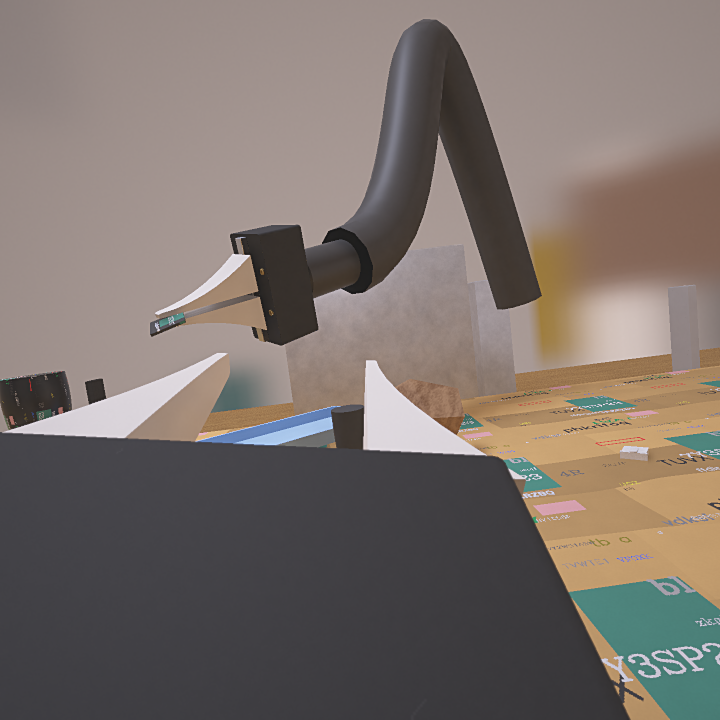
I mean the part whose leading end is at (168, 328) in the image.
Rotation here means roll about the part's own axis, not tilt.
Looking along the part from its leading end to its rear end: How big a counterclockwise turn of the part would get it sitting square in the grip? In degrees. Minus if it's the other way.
-10
